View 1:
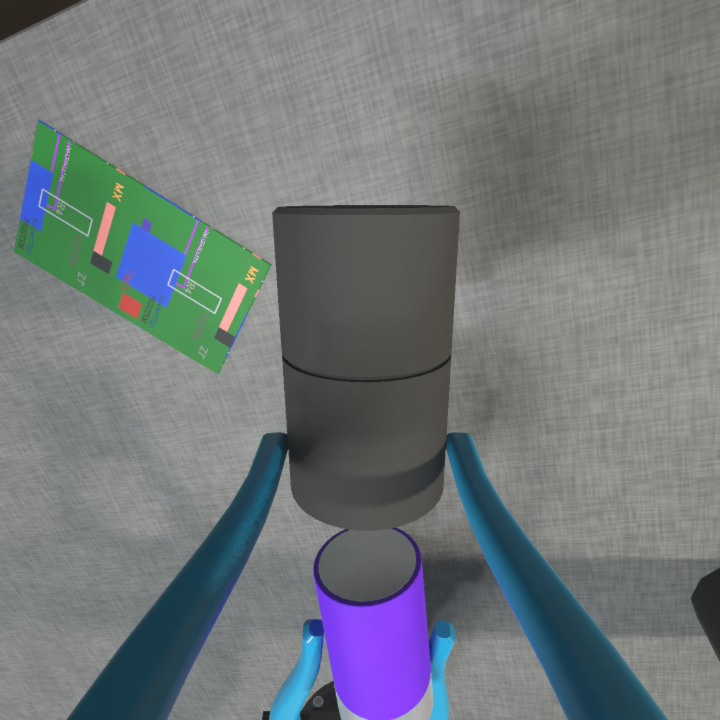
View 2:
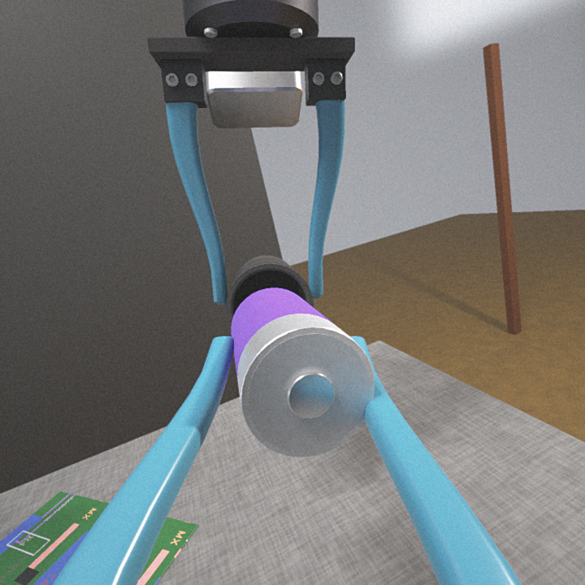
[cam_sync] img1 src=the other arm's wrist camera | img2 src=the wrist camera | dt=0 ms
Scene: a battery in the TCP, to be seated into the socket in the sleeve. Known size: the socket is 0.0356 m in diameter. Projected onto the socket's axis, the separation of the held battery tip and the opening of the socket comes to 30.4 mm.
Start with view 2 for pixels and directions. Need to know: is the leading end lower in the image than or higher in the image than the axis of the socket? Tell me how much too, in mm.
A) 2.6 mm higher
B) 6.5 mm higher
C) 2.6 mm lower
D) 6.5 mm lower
C

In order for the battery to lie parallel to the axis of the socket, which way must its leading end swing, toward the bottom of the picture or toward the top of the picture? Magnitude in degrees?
Down, 1°

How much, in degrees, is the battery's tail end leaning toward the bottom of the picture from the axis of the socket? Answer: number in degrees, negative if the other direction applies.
1

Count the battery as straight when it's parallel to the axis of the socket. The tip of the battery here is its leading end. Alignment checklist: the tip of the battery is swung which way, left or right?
left

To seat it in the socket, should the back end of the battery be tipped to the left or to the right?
left
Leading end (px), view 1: (367, 559)
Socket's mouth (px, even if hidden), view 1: (367, 478)
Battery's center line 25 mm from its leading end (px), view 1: (375, 620)
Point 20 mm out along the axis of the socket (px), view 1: (367, 537)
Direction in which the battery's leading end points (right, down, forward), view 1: [-0.11, -0.93, -0.34]
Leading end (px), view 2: (273, 328)
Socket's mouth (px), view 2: (270, 307)
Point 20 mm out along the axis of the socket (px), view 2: (272, 316)
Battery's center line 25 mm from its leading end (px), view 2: (284, 348)
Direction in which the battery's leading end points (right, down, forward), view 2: [-0.21, -0.15, 0.97]
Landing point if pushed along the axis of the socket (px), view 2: (270, 312)
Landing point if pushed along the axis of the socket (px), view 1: (366, 473)

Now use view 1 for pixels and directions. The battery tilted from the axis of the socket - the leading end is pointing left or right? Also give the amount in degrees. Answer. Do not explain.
Left, 6°

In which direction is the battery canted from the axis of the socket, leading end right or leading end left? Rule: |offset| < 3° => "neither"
Left

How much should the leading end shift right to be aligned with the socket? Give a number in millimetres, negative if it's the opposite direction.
0.2

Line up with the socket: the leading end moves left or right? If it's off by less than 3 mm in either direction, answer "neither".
neither
